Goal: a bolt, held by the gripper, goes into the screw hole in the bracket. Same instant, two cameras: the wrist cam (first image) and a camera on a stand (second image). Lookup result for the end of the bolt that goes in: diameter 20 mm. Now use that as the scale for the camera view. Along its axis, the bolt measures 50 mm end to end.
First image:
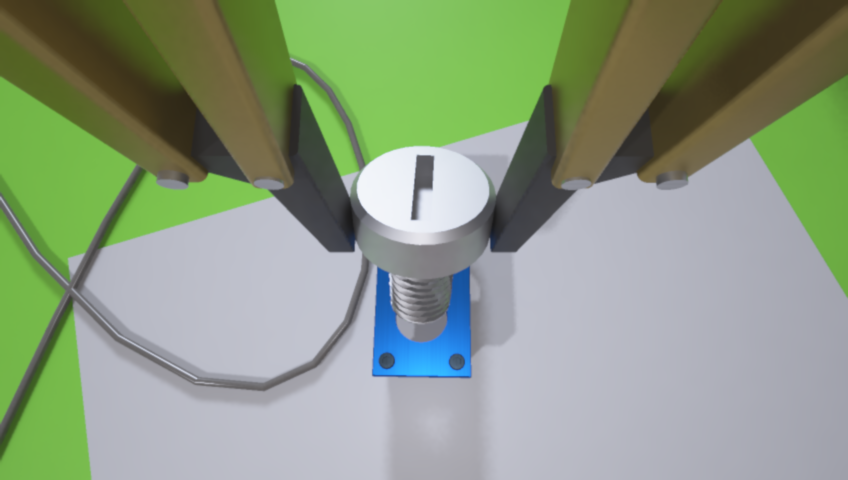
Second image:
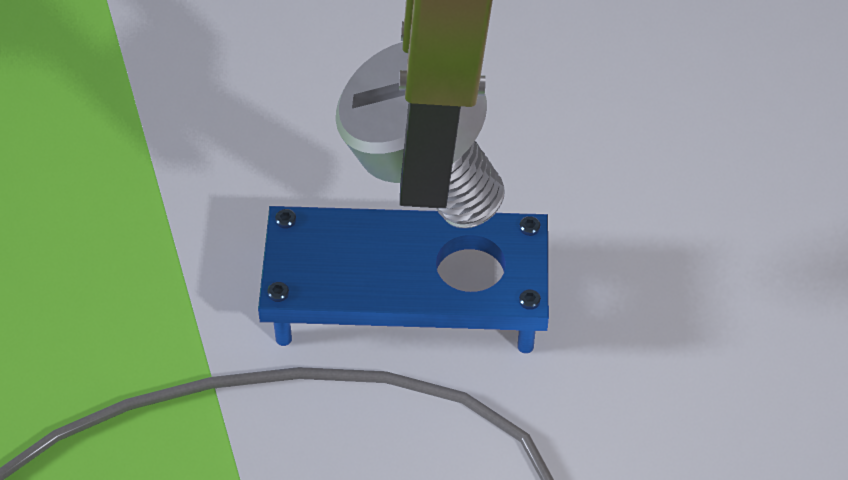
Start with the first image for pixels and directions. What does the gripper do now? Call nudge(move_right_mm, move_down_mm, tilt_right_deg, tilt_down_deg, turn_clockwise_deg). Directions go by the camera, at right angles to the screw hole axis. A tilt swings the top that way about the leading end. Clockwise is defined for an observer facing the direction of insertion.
nudge(0.0, -0.2, -1, 25, 0)
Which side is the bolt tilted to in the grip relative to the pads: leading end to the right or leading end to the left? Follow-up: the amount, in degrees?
1 degree left
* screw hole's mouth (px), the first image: [421, 315]
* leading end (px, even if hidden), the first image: [420, 300]
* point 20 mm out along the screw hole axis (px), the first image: [420, 306]
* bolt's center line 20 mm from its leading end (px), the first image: [421, 261]
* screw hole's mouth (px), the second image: [470, 263]
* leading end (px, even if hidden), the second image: [473, 200]
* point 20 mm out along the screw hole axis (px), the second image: [472, 222]
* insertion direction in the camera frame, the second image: [0.00, 0.59, 0.81]
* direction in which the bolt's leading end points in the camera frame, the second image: [0.42, 0.56, 0.72]
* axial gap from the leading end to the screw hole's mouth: 30 mm
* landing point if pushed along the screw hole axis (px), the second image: [471, 262]
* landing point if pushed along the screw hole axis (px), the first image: [421, 316]
